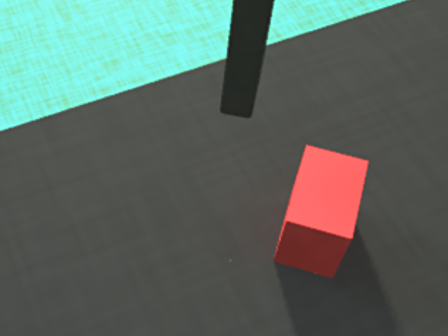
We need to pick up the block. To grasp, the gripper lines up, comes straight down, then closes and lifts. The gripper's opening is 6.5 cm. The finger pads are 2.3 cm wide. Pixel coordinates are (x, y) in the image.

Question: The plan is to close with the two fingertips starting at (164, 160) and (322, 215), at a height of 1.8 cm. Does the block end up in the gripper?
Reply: No
